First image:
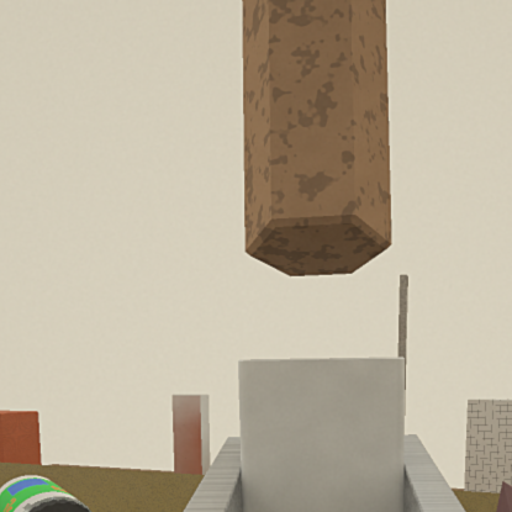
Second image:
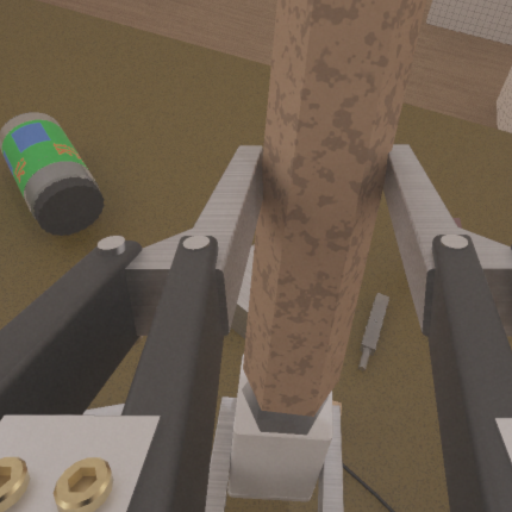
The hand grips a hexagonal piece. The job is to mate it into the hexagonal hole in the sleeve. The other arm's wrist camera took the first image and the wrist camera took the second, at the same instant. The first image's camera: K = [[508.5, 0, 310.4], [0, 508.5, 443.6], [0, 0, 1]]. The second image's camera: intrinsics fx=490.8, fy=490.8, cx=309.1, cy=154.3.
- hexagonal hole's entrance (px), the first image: [321, 361]
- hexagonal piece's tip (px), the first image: [317, 253]
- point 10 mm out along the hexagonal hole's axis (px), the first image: [320, 321]
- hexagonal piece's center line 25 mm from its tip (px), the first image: [315, 151]
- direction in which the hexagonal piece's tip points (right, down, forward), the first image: [0.02, 1.00, -0.05]
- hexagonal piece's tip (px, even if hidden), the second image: [290, 376]
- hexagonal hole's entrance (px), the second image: [285, 393]
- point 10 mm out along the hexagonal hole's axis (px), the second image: [288, 380]
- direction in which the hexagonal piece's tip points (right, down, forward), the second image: [-0.13, 0.88, 0.46]
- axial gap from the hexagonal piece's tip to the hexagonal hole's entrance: 0.0252 m
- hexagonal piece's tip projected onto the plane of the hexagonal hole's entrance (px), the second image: [283, 410]
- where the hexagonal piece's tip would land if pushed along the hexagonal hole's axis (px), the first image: [319, 360]
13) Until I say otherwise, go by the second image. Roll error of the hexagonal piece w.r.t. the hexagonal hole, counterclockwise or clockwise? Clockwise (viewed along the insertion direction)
clockwise
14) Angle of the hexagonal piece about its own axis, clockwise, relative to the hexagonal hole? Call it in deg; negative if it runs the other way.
3
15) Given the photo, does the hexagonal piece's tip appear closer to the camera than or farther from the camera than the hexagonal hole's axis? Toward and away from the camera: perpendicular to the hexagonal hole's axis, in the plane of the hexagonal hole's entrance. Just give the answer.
closer
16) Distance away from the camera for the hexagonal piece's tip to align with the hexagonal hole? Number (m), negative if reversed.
0.0069
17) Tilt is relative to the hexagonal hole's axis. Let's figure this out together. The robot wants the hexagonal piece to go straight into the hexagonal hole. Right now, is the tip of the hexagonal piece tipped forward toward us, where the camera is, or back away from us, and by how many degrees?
Forward toward us, 9 degrees.
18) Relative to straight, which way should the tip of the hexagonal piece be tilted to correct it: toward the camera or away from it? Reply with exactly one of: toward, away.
away
